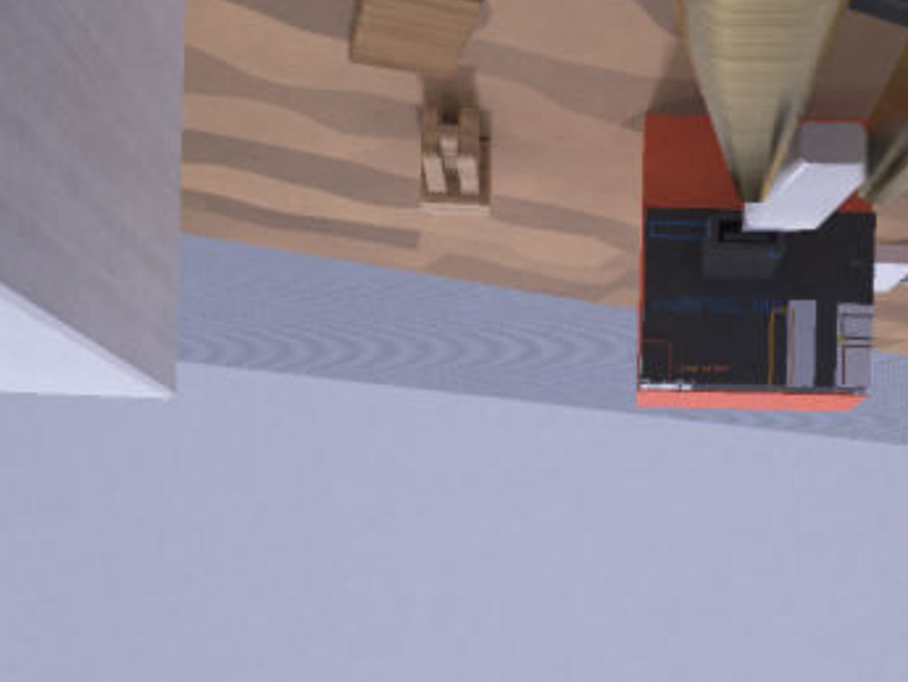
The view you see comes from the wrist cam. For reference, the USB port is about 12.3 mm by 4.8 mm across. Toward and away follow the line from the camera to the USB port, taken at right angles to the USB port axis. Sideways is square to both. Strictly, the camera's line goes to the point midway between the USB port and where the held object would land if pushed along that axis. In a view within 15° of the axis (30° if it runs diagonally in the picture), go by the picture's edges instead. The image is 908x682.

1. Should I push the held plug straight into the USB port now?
Not yet. Tilt the held plug's tail end 5° left and 3° to the far side, pivoting on its tip. Move the held plug 3.6 mm left and 1.5 mm to the near side. Then slide it straight in.

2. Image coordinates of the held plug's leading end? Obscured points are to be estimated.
[770, 219]

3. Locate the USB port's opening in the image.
[747, 231]

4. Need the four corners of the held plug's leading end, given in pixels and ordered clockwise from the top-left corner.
[741, 207], [800, 209], [799, 231], [741, 230]

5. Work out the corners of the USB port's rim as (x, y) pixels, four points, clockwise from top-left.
[718, 219], [776, 220], [776, 243], [717, 242]

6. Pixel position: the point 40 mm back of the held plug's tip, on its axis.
[819, 159]

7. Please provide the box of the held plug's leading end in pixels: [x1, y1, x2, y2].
[741, 207, 800, 231]

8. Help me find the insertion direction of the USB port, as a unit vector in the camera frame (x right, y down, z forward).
[0.01, 0.00, 1.00]

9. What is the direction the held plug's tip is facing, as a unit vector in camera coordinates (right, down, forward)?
[-0.06, -0.08, 0.99]

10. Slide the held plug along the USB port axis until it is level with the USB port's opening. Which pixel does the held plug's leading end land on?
[765, 231]

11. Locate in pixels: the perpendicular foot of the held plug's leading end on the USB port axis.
[751, 220]
